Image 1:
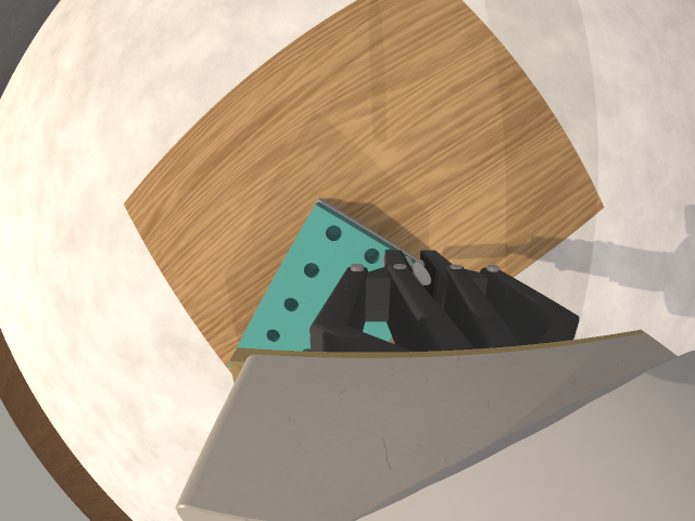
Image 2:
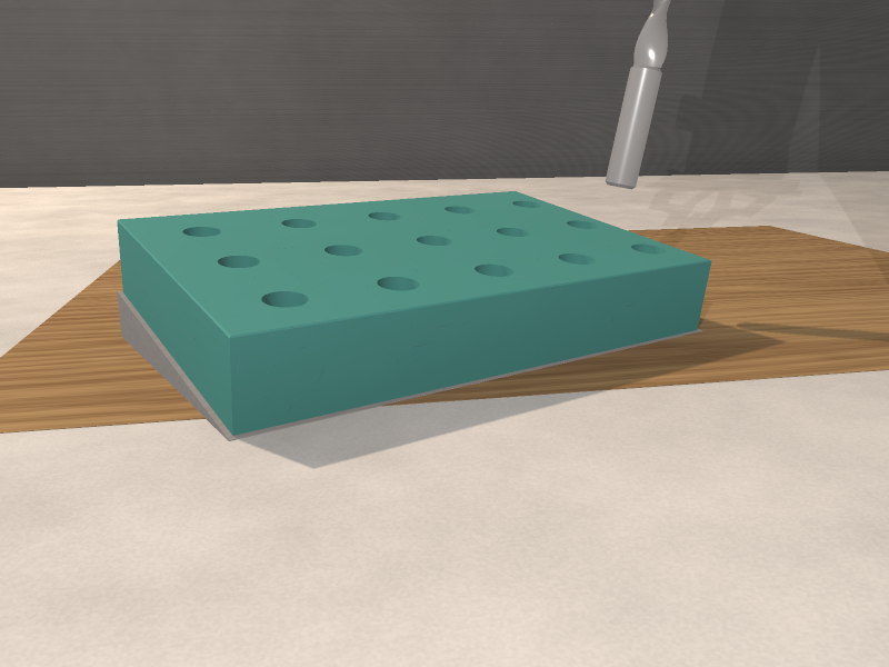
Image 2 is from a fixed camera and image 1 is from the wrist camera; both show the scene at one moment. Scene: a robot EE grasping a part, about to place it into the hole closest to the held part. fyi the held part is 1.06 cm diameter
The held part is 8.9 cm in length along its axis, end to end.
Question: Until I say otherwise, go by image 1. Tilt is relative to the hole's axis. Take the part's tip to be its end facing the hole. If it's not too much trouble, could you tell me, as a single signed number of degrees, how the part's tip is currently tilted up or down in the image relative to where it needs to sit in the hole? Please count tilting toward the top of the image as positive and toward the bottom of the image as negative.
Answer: -11°
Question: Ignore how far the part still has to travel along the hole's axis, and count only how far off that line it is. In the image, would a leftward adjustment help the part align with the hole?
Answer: Yes
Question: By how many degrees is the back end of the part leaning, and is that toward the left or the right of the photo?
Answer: 2°, toward the right.
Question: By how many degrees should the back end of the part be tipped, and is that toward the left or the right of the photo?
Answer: 2°, toward the left.
